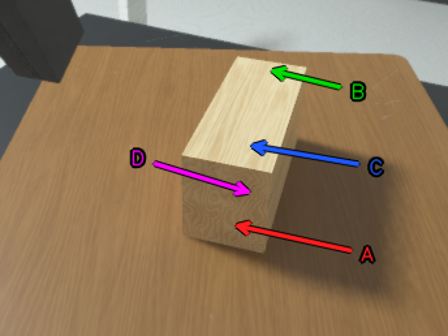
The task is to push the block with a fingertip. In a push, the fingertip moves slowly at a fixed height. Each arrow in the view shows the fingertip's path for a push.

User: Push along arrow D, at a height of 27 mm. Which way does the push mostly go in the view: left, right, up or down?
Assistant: right

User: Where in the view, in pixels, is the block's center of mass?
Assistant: [249, 145]

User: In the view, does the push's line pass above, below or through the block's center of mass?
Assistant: Below it

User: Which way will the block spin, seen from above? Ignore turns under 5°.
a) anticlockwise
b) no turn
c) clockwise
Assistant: a
